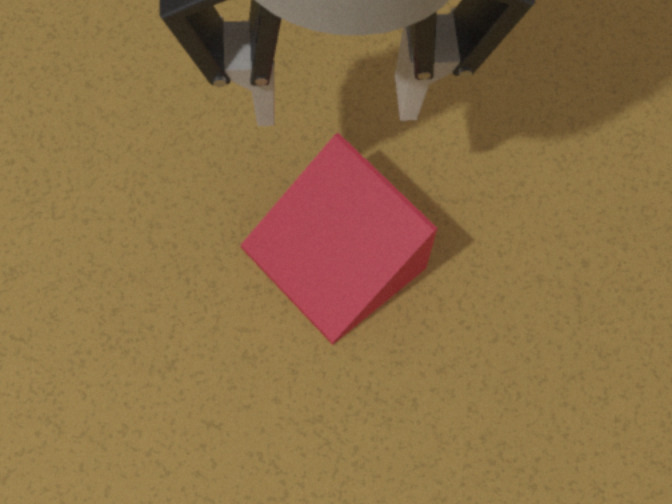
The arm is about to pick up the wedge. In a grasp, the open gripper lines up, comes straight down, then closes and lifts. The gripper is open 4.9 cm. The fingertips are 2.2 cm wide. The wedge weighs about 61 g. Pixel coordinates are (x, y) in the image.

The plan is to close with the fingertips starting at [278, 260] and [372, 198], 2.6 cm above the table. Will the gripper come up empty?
Yes
